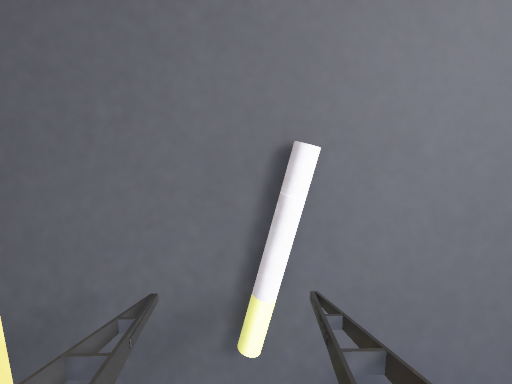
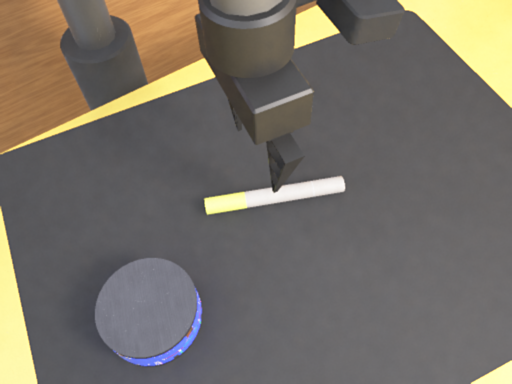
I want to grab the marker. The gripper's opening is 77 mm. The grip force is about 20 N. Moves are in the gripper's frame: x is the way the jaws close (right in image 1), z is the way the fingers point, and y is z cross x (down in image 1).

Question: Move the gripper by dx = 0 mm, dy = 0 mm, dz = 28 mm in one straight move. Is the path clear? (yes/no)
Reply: yes

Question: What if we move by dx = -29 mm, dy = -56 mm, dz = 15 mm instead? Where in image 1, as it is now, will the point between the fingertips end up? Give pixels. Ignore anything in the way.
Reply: (179, 184)

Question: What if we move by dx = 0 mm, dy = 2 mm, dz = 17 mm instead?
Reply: (236, 283)

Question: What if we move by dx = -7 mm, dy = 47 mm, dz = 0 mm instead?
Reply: (223, 376)

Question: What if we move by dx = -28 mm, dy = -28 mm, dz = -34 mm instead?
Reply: (152, 277)

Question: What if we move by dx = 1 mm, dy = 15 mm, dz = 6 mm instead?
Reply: (237, 316)

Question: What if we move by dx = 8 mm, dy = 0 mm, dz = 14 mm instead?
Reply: (249, 282)
